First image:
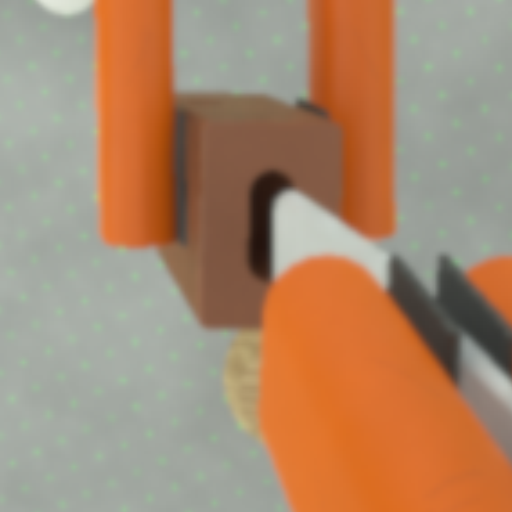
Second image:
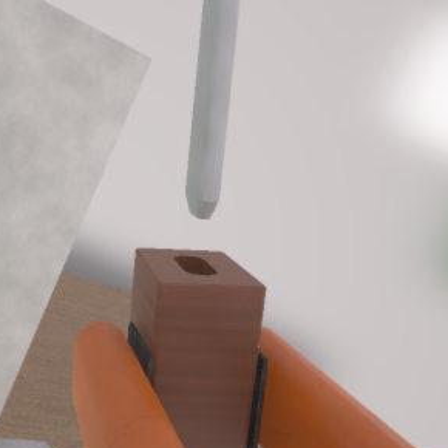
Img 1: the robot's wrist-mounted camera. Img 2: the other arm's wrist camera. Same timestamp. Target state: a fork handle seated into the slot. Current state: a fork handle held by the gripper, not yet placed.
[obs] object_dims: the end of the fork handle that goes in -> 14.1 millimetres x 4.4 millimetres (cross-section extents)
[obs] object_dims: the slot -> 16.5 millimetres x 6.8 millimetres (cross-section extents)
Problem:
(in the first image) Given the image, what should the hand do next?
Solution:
It's lined up and straight, so guide it straight in.

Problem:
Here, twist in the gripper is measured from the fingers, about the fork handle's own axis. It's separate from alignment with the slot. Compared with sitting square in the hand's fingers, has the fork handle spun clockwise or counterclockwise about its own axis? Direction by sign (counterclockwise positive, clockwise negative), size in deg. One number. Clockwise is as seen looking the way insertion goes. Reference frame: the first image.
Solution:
0
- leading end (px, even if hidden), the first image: (284, 238)
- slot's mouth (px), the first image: (271, 226)
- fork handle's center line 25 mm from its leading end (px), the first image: (322, 272)
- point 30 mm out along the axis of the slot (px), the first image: (313, 264)
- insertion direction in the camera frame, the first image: [-0.09, -0.04, 0.99]
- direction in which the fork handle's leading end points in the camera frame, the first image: [-0.09, -0.04, 0.99]
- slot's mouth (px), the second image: (194, 265)
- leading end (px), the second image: (199, 215)
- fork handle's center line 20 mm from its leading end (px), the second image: (209, 115)
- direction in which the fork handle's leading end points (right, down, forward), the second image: [-0.05, 0.98, 0.22]
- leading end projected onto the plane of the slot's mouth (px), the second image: (194, 265)
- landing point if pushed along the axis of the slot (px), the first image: (271, 226)
